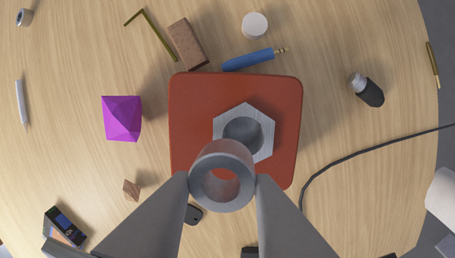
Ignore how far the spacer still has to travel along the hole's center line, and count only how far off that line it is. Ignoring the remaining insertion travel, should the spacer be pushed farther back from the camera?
No.
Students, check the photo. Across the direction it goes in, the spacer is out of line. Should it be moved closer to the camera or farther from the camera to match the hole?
Closer
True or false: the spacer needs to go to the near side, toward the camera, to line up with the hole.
True
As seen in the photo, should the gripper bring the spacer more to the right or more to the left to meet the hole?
It should bring it more to the right.
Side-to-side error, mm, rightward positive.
-8.9 mm
